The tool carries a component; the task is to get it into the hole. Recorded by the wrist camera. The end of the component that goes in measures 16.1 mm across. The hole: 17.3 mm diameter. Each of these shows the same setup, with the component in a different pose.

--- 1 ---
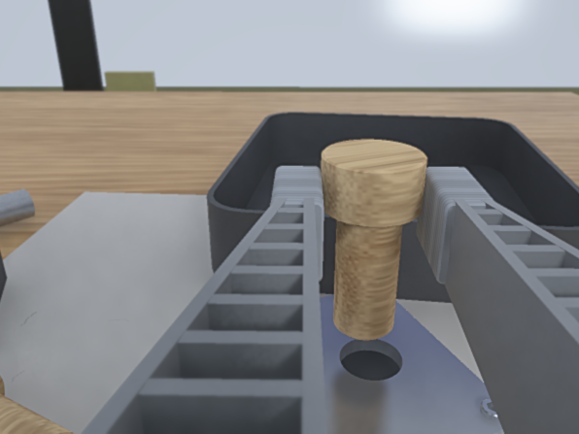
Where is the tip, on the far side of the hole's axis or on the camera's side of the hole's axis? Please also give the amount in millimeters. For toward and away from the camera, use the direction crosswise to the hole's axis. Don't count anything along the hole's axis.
Far side, 0.8 mm
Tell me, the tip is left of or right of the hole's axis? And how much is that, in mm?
Left, 2.7 mm
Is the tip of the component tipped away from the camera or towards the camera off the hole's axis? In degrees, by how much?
0°
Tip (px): (363, 322)
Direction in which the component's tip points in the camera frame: [0.00, 0.92, 0.39]

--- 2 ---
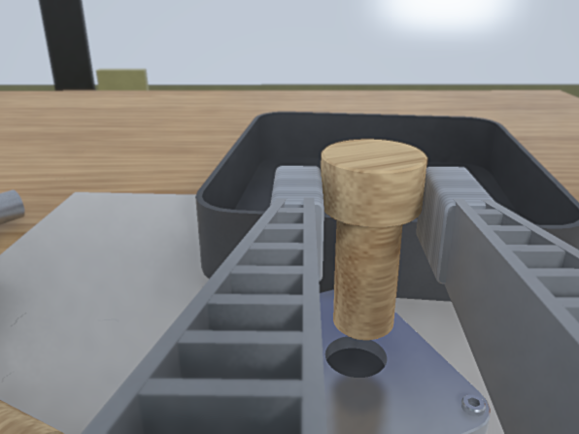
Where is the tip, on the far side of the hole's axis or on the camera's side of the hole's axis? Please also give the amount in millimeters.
Camera's side, 0.8 mm
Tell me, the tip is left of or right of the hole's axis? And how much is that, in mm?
Right, 1.4 mm
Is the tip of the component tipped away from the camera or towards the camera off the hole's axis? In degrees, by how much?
0°
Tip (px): (363, 322)
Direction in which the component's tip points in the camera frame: [0.00, 0.92, 0.39]

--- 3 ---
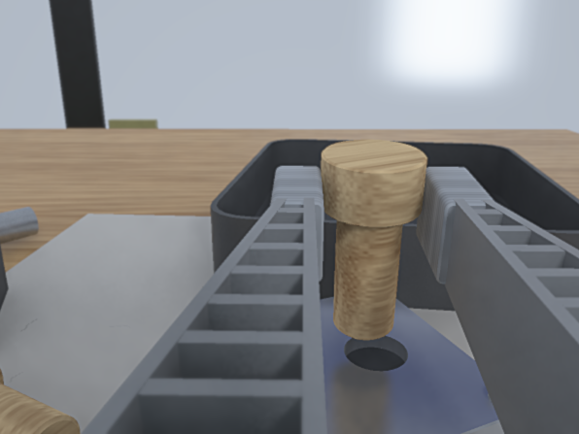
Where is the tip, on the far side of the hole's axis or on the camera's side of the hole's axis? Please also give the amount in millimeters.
Far side, 0.6 mm
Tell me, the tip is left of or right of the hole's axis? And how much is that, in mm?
Left, 3.7 mm
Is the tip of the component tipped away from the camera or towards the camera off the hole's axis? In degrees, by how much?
Away, 5°
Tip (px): (363, 322)
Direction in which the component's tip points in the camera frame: [0.00, 0.92, 0.39]

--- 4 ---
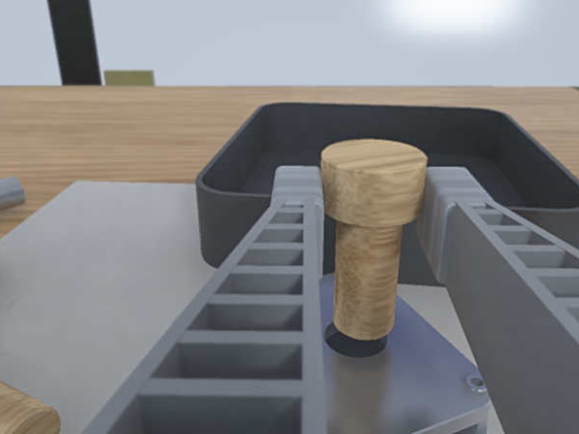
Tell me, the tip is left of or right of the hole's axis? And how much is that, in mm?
Right, 1.8 mm
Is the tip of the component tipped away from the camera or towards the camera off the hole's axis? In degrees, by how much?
0°
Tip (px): (363, 322)
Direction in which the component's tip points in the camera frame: [0.00, 0.92, 0.39]
